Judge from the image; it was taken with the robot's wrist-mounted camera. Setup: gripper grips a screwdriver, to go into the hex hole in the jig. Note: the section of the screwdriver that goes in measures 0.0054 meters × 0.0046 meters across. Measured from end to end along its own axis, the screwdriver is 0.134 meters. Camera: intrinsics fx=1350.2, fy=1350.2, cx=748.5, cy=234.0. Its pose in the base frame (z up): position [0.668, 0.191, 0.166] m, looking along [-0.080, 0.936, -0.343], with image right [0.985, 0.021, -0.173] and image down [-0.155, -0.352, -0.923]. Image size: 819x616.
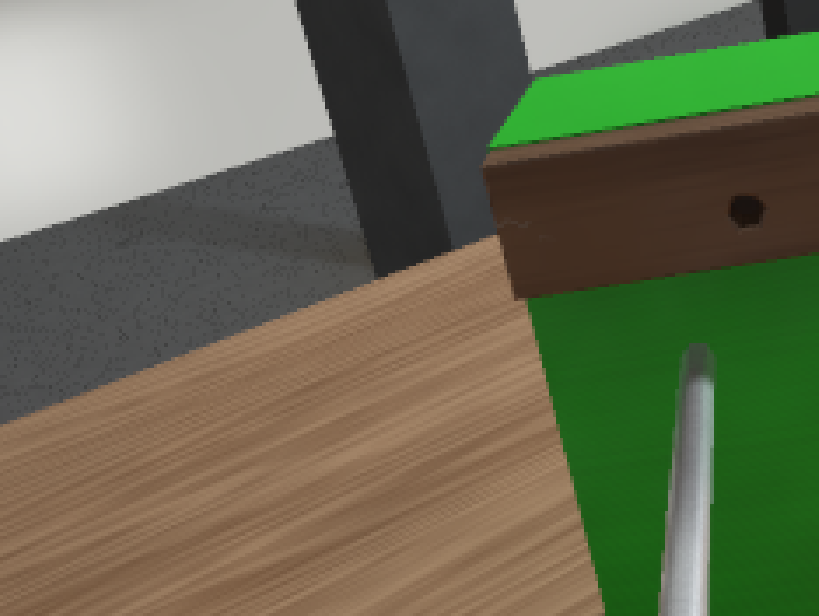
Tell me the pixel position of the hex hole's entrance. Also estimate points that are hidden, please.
(746, 212)

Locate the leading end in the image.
(698, 356)

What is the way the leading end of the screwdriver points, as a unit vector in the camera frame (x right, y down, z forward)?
[-0.01, -0.35, 0.94]

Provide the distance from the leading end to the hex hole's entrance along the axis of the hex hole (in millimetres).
5

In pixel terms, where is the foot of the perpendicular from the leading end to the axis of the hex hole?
(745, 222)

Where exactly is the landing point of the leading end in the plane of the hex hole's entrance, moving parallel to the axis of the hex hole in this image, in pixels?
(699, 343)

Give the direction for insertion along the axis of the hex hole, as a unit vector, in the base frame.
[0.00, 1.00, 0.00]

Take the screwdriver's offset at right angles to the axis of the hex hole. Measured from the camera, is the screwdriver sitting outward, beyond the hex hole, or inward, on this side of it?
Outward

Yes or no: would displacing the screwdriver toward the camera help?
Yes

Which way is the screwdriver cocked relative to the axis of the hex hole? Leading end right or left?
Left

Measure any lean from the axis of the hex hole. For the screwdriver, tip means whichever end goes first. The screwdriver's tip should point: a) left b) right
b

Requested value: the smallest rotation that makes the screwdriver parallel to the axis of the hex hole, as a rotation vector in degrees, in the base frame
[0, 0, -2]

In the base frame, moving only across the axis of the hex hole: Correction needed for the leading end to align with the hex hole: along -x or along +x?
+x

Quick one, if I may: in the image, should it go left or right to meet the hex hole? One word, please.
right

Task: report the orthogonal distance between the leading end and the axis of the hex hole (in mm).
23
